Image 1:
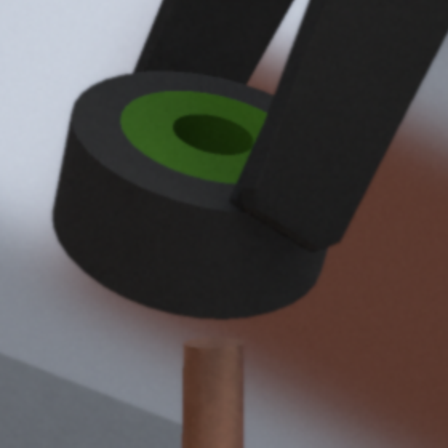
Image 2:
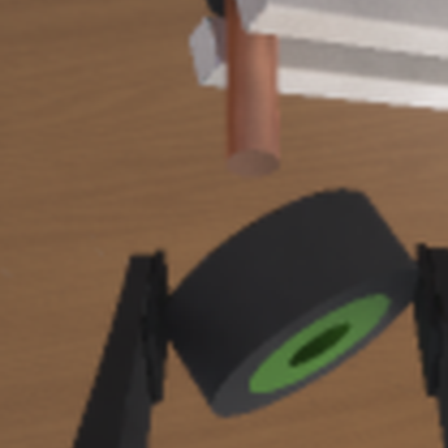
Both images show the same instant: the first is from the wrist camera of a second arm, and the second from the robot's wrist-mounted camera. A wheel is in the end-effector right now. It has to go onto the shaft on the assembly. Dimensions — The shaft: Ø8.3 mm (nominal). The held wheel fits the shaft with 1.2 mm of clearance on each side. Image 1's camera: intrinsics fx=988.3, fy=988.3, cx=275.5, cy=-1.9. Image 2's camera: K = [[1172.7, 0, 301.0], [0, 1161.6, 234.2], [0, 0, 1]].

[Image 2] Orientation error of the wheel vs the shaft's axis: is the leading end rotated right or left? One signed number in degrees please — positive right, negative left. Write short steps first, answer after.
Leading end at x=264, y=263
10 mm back along its center line: x=300, y=316
If it were straight, that would be at x=266, y=325
The difference has a component of 35.1 px right
At about 6.86 px/mm, that's 35.1 / 6.86 = 5.1 mm
Its back end leans asin(5.1 / 10) = 31° that way, so its leading end points left
=> -31
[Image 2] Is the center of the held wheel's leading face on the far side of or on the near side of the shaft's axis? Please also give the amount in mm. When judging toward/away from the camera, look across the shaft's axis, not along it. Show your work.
Image 2: leading end at x=264, y=263, shaft at x=252, y=163
Image 1: leading end at x=189, y=234, shaft at x=213, y=342
Let g be the gap along the axis, d the offset away from image 2's camera, and s the offset to the right in image 2
s ≈ 1.6 mm
In image 2 it looks 14.9 mm out along the axis: 0.87 g + 0.5 d = 14.9
In image 1 it looks -3.4 mm across the axis (right is positive): -0.88 d + 0.47 s = -3.4
Solving: g = 14.4 mm, d = 4.7 mm
=> Far side, 4.7 mm
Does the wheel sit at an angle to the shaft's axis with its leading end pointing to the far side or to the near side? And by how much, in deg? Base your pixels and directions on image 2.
Near side, 3°
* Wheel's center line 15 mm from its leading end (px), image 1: x=213, y=135
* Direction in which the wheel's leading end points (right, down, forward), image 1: [-0.23, 0.92, 0.31]
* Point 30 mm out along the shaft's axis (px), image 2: x=255, y=348
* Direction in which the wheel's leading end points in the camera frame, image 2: [-0.54, -0.78, 0.33]
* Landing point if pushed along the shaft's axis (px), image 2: x=263, y=178
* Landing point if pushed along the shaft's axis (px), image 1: x=187, y=348
